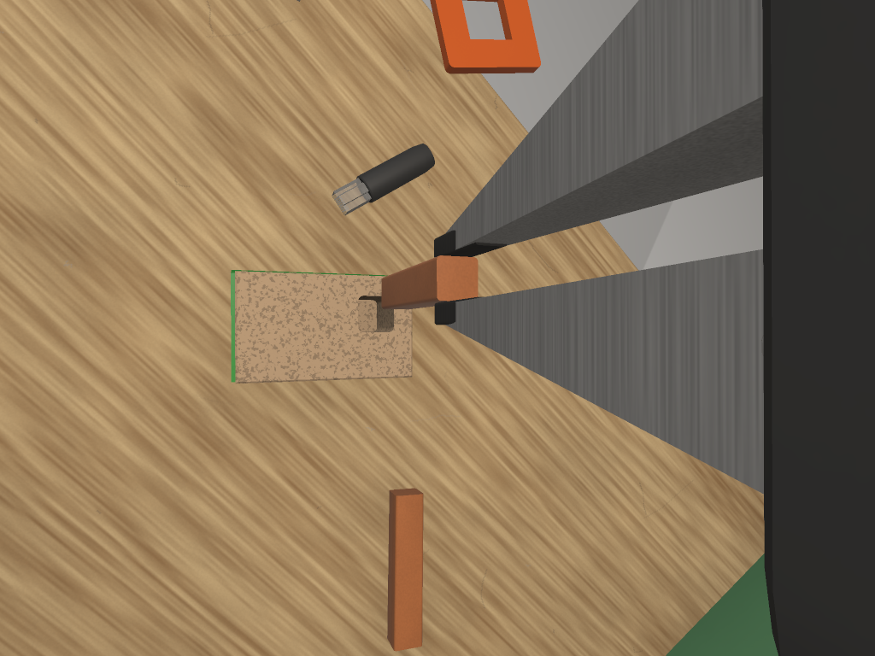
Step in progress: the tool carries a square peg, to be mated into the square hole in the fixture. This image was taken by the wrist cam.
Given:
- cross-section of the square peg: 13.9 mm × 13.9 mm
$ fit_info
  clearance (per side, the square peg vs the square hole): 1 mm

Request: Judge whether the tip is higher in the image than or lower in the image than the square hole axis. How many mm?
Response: higher, 9.1 mm
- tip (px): (396, 293)
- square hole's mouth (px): (376, 314)
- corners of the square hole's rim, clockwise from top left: (358, 295), (393, 296), (393, 332), (358, 332)
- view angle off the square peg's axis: 16°
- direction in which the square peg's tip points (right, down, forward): [-0.35, 0.00, 0.94]
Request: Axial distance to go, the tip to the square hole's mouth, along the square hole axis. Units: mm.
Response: Unclear from nearly end-on: probably 0 to 21 mm. A look from the side would settle it.
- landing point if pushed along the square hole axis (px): (395, 293)
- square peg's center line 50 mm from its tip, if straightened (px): (436, 283)
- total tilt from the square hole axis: 0°
